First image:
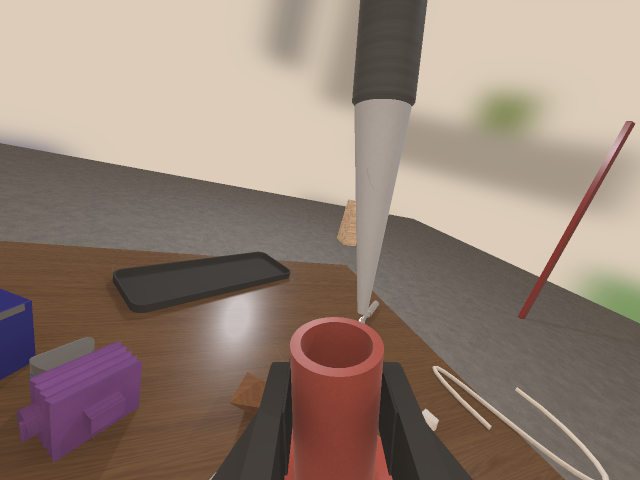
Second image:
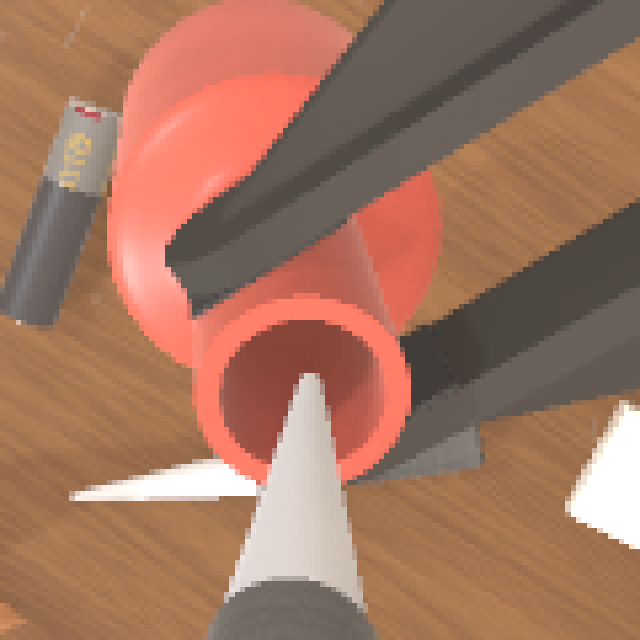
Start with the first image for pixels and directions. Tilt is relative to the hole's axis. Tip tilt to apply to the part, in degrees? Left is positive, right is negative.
-3°
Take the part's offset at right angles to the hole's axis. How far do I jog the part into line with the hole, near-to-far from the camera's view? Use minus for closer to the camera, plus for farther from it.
+2.7 mm
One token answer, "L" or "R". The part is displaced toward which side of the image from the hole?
R
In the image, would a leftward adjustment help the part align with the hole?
Yes
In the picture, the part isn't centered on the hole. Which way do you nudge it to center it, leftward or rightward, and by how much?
Leftward, 5.8 mm
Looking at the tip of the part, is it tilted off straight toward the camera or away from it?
Toward
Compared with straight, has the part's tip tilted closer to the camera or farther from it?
Closer to the camera.
